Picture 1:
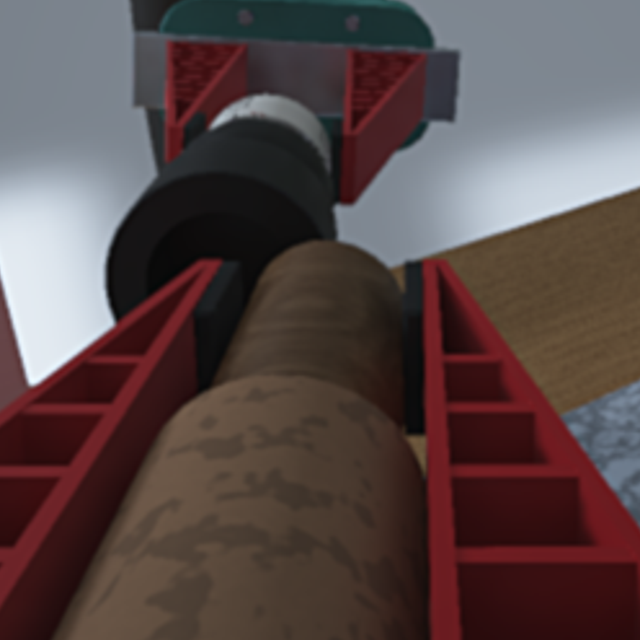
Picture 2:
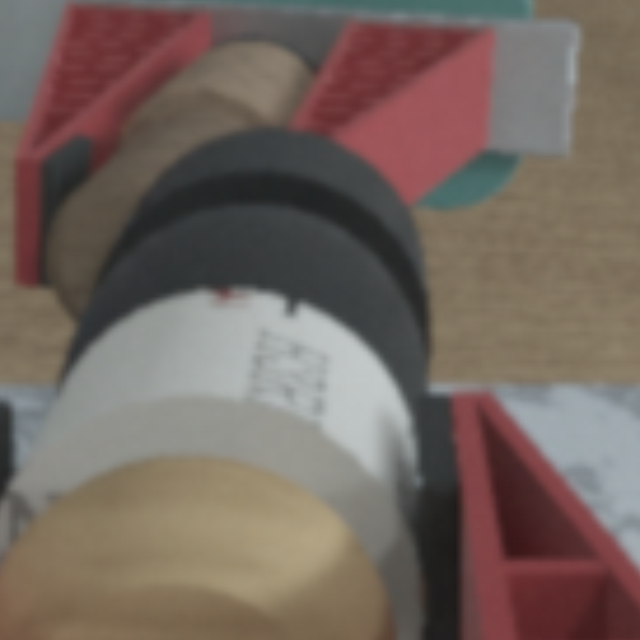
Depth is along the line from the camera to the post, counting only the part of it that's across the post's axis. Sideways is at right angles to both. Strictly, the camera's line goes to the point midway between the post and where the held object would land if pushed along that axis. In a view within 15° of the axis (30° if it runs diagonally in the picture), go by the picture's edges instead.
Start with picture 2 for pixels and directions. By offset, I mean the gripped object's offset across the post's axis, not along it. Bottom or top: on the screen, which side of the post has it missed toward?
top
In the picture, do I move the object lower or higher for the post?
Move it lower in the picture.
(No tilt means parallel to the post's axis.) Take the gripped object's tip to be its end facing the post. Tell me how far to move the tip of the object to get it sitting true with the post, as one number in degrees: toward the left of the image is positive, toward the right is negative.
-4°
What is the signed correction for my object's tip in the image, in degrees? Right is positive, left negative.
4°
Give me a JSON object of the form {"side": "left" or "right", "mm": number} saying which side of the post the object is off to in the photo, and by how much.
{"side": "right", "mm": 16}
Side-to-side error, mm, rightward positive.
16 mm
